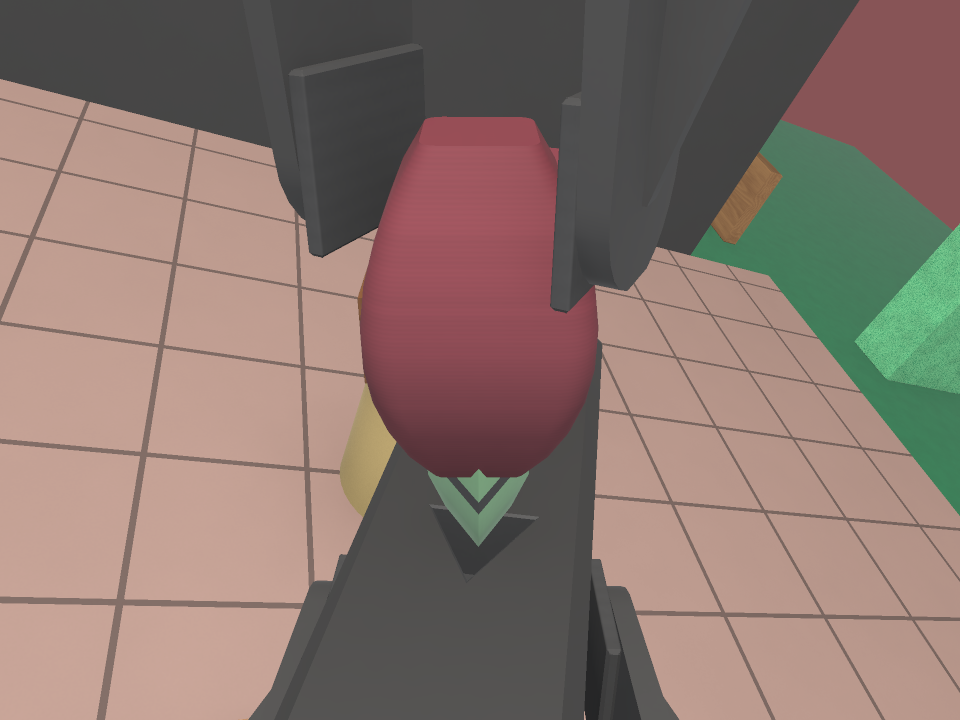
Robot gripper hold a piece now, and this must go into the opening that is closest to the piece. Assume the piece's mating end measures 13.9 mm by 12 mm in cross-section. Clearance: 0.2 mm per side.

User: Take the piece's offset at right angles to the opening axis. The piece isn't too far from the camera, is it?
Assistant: Yes, it is.
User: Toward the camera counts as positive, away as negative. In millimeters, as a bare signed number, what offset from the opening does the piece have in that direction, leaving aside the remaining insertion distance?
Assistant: -2
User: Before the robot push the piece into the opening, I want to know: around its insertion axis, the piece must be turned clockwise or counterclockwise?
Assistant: Clockwise
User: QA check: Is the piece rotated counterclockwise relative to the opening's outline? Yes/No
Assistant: Yes
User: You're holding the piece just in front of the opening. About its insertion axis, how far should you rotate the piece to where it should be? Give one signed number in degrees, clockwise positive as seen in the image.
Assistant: +10°
